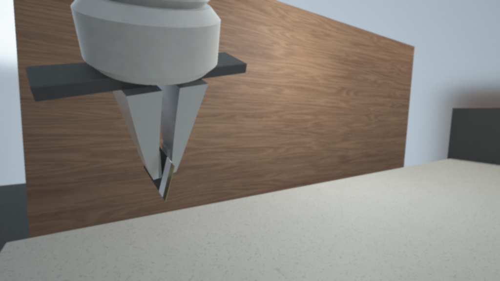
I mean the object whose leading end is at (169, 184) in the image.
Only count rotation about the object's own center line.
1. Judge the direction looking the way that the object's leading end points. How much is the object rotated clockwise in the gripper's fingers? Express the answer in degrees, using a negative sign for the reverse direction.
-14.0
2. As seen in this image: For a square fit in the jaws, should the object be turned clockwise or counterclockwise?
Counterclockwise
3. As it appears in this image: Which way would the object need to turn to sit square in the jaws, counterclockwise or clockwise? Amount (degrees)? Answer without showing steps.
Counterclockwise, 14.0 degrees
